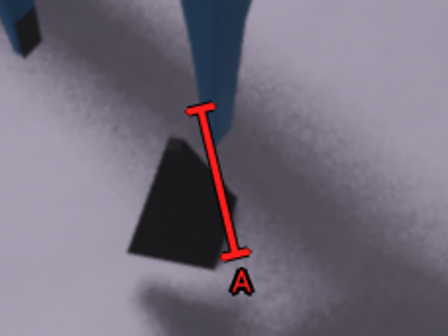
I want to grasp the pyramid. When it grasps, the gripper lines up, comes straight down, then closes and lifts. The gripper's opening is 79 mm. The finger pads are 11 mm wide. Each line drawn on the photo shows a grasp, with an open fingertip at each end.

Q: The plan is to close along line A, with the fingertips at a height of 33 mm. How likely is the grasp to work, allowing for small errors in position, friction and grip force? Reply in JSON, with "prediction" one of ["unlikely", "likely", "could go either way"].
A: {"prediction": "unlikely"}
